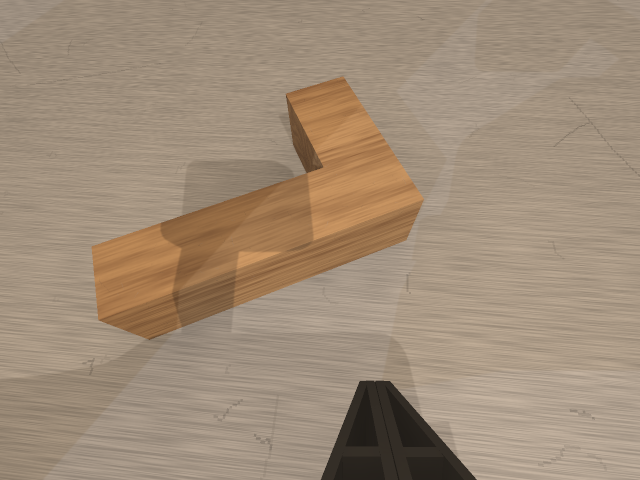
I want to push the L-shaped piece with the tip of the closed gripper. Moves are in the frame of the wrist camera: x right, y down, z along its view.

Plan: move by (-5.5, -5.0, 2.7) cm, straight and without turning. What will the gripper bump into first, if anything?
The L-shaped piece

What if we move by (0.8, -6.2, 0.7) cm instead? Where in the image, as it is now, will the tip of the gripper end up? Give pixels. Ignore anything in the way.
(399, 160)

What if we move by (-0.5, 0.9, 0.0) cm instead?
(352, 448)
